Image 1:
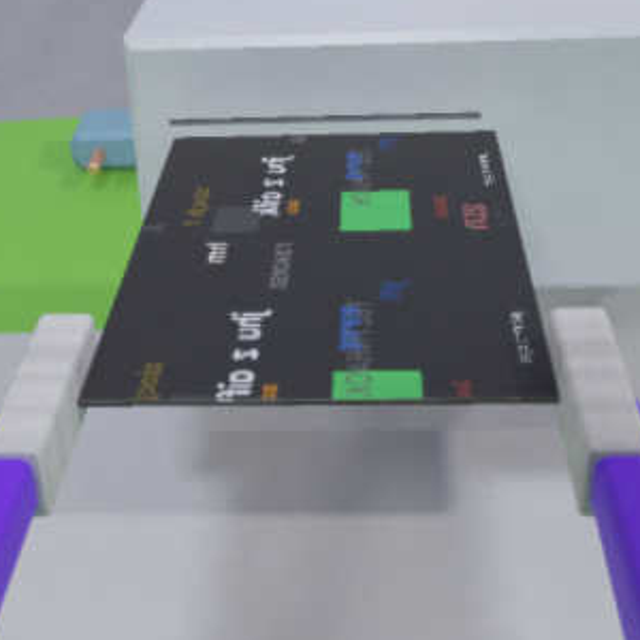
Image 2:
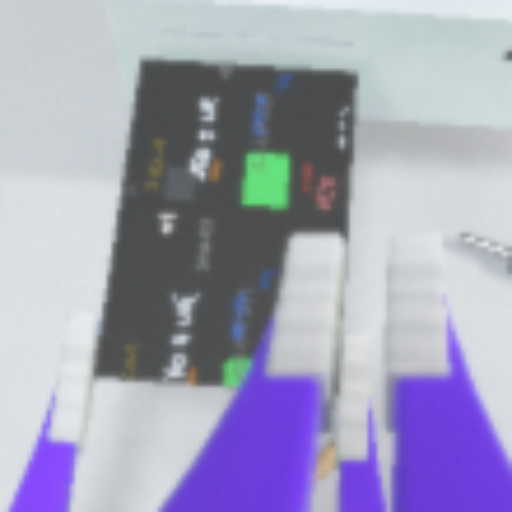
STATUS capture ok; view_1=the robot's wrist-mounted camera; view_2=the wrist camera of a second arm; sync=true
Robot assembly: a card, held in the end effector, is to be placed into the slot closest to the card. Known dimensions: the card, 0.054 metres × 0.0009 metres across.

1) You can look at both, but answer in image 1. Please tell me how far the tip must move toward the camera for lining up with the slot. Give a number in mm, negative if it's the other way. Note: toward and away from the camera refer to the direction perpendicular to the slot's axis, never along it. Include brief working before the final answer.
Image 1: tip at (333, 135), slot at (323, 119)
Image 2: tip at (249, 65), slot at (245, 36)
Let g be the gap along the axis, d the offset away from image 1's camera, and s the offset to the right in image 1
s ≈ 1.8 mm
In image 1 it looks 2.6 mm out along the axis: 0.33 g + 0.94 d - 0.01 s = 2.6
In image 2 it looks 6.7 mm out along the axis: 0.79 g + 0.61 d = 6.7
Solving: g = 8.7 mm, d = -0.3 mm
Final answer: -0.3
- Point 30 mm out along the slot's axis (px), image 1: (318, 184)
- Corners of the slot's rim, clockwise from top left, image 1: (174, 119), (475, 112), (475, 119), (175, 126)
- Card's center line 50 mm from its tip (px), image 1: (324, 264)
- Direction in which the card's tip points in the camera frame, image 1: [0.06, -0.52, 0.85]
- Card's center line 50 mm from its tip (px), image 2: (230, 242)
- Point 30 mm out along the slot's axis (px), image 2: (234, 137)
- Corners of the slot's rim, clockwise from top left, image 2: (140, 28), (349, 41), (348, 44), (141, 31)
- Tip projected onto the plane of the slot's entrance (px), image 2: (252, 37)
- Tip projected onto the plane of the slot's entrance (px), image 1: (334, 118)
